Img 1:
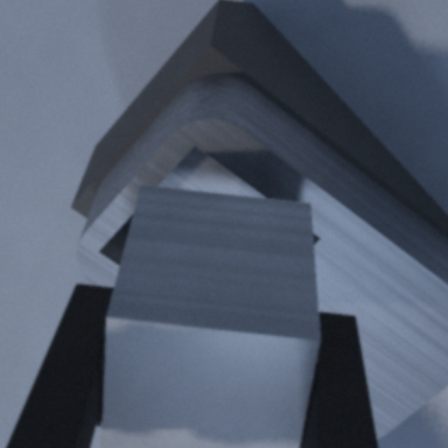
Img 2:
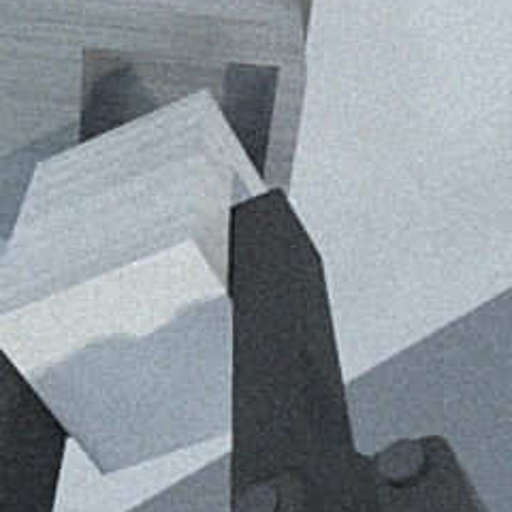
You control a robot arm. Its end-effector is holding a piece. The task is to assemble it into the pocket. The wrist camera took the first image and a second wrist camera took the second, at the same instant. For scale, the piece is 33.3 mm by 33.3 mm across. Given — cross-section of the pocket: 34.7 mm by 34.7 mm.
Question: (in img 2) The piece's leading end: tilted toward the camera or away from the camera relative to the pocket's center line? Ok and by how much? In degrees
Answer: Toward, 0.2°
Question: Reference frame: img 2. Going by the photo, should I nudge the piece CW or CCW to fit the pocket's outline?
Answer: Nudge it 33.3° CW.
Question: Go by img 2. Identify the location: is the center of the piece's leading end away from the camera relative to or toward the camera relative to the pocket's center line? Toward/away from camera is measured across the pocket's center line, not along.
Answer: Away
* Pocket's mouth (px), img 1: [208, 245]
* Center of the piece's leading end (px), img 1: [218, 263]
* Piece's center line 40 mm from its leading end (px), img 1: [204, 403]
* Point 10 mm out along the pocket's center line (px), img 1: [205, 272]
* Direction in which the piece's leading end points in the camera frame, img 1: [0.03, -0.48, 0.88]
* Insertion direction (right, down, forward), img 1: [0.04, -0.48, 0.88]
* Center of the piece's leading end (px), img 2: [167, 199]
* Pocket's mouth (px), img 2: [173, 140]
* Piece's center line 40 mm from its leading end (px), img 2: [144, 361]
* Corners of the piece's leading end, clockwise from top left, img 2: [37, 162], [206, 87], [294, 235], [132, 298]
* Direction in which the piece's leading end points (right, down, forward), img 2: [0.07, -0.48, 0.87]
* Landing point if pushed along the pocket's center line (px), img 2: [172, 162]
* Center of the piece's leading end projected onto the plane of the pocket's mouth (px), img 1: [221, 231]
